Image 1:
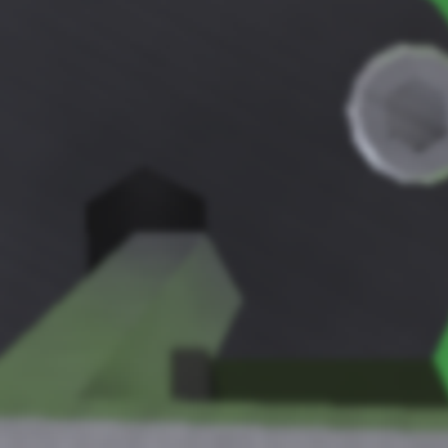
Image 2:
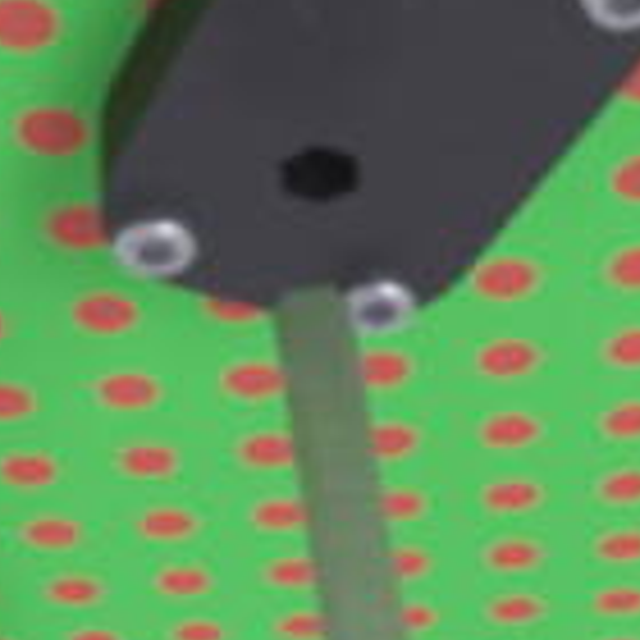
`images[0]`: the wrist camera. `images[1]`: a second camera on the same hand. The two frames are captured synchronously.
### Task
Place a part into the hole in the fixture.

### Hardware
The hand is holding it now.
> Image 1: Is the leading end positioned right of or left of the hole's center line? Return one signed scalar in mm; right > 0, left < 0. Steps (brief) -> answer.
Leading end at (172, 296), hole at (147, 238)
Gap along the axis ≈ 12.0 mm
Pushed straight in, it lands at (171, 250)
Its miss has a component of 23.8 px right
Scale that way ≈ 21.31 px/mm
Offset = 23.8 / 21.31 = 1.1 mm
So: +1.1
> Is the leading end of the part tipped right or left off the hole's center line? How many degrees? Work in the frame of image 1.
Right, 6°
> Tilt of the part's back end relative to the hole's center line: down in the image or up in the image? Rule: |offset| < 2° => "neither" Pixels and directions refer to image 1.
Up
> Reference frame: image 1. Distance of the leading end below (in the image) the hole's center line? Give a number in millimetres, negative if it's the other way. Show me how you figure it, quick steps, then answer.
Leading end at (172, 296), hole at (147, 238)
Gap along the axis ≈ 12.0 mm
Pushed straight in, it lands at (171, 250)
Its miss has a component of 11.9 px down in the image
Scale that way ≈ 22.64 px/mm
Offset = 11.9 / 22.64 = 0.5 mm
So: +0.5
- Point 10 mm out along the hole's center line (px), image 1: (145, 274)
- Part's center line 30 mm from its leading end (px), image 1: (73, 431)
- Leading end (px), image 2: (310, 304)
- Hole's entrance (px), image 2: (319, 174)
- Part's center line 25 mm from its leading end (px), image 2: (361, 616)
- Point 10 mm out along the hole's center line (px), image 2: (325, 285)
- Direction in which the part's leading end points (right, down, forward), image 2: [-0.15, -0.91, 0.38]
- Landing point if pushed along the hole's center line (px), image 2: (303, 170)
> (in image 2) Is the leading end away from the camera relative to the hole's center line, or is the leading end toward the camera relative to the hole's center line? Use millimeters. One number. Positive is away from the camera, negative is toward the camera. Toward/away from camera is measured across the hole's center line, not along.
-0.5
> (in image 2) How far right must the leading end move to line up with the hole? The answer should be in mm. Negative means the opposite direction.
+1.1
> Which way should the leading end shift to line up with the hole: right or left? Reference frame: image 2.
Right
